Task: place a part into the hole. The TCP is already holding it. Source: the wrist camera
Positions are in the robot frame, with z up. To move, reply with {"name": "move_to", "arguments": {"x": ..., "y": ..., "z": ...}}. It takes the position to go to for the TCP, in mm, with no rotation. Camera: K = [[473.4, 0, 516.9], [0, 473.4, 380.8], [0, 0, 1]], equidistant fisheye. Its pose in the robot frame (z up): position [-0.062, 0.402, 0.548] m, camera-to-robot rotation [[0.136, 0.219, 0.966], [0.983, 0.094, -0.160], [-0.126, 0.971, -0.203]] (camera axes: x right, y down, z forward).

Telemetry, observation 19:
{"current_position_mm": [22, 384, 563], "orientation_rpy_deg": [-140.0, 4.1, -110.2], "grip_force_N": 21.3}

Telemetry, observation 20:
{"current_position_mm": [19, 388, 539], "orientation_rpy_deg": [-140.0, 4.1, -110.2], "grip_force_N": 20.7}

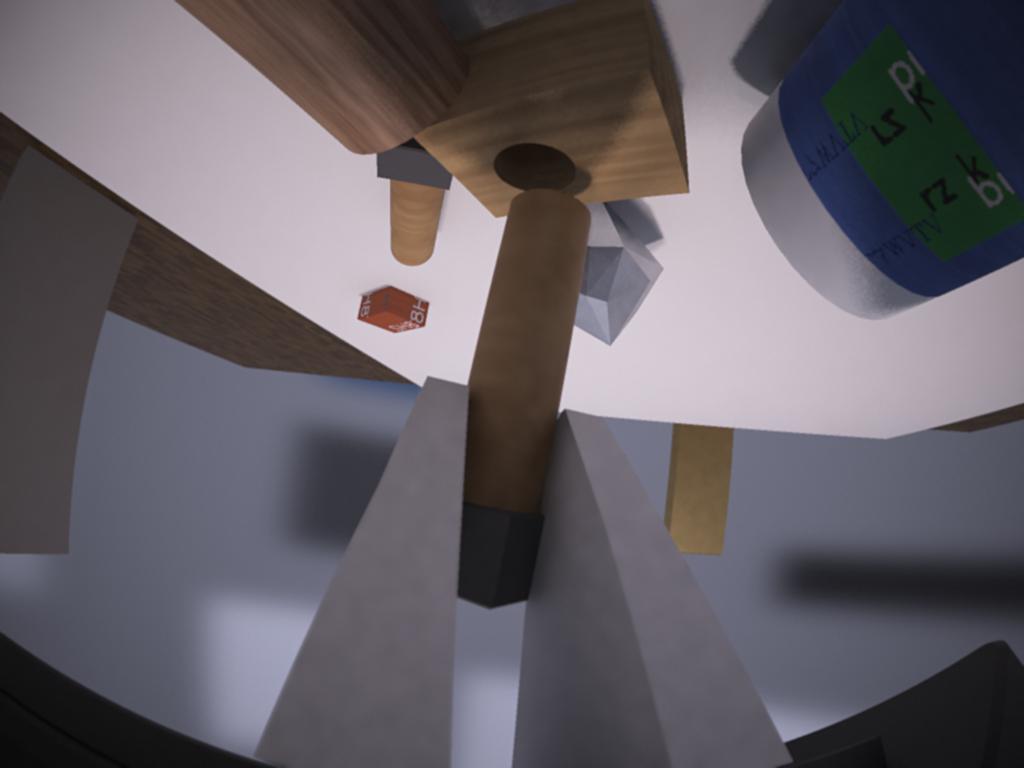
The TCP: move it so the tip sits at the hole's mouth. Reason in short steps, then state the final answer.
Now at [19, 388, 539]
Move by [-4, -4, -7]
x: 19 - 4 = 15
y: 388 - 4 = 384
z: 539 - 7 = 532
Answer: {"name": "move_to", "arguments": {"x": 15, "y": 384, "z": 532}}

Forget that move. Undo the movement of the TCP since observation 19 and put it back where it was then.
{"name": "move_to", "arguments": {"x": 22, "y": 384, "z": 563}}
